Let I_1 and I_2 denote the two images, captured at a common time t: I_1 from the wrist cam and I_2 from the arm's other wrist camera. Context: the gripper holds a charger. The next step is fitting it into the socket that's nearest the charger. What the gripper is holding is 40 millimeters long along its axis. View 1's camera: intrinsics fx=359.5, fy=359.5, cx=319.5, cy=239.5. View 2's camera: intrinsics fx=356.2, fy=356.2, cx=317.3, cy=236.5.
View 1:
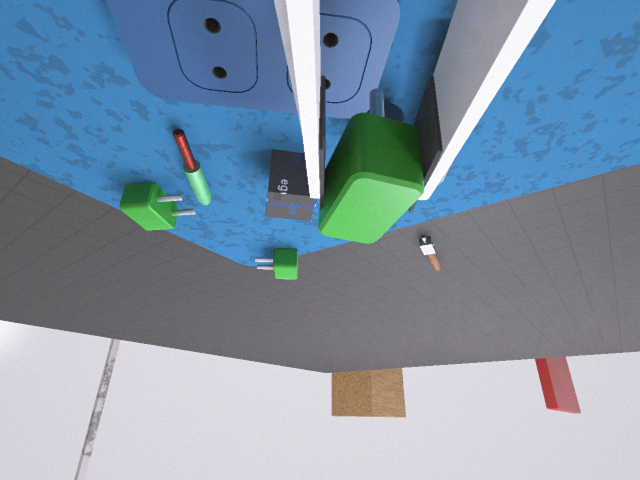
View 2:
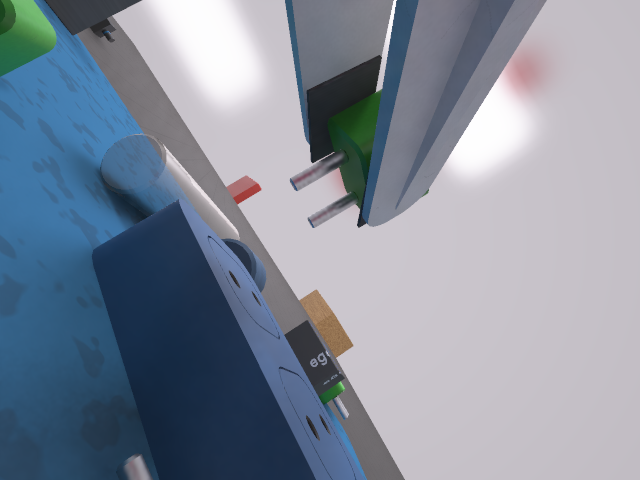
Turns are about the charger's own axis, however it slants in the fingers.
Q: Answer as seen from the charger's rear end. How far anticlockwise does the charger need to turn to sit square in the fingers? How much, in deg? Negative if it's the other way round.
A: 17

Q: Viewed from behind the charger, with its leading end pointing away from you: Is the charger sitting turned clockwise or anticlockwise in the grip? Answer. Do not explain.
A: clockwise
